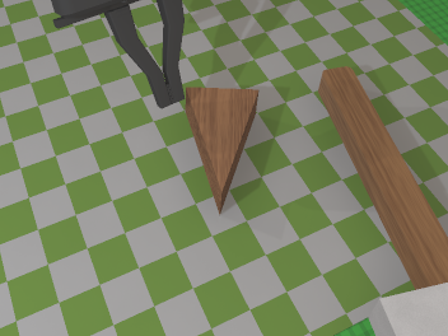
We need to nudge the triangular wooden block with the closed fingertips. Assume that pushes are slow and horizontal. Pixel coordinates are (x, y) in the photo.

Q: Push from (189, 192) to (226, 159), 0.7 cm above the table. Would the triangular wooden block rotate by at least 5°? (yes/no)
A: yes
